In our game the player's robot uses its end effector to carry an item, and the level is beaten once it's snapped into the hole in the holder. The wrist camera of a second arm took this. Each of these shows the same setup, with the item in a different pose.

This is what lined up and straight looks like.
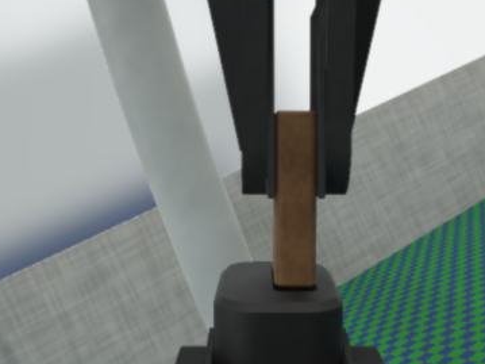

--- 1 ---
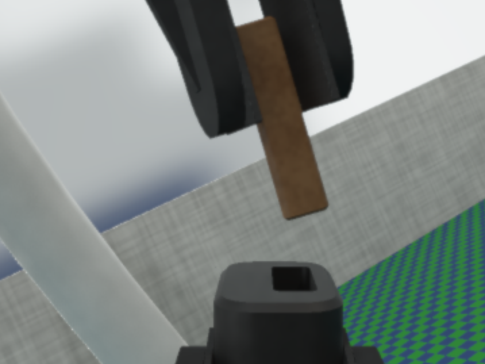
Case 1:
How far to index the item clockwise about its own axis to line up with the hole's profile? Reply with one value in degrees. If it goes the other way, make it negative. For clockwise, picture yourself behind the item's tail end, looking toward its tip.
0
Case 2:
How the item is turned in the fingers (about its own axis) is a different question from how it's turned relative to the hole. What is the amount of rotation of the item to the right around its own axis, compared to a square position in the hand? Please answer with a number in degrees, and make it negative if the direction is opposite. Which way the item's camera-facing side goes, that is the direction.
-17
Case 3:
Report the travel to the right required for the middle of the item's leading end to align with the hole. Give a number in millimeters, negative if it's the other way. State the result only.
-2.0
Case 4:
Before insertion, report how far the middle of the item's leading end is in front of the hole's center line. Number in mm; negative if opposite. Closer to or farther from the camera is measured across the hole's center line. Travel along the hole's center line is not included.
+13.6
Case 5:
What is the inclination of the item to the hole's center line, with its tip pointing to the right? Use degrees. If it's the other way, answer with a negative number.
+16
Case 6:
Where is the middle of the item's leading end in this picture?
(303, 208)
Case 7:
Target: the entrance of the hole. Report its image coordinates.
(292, 277)
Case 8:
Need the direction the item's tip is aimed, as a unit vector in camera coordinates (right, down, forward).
[0.28, 0.96, 0.03]
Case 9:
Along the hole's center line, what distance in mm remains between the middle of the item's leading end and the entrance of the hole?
15.3 mm
